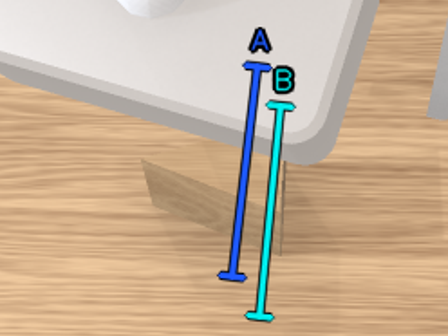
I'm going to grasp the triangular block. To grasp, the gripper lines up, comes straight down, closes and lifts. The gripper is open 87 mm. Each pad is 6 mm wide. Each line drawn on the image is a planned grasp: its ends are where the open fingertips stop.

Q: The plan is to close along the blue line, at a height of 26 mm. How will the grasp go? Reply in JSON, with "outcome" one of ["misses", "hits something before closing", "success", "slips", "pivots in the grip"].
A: {"outcome": "success"}
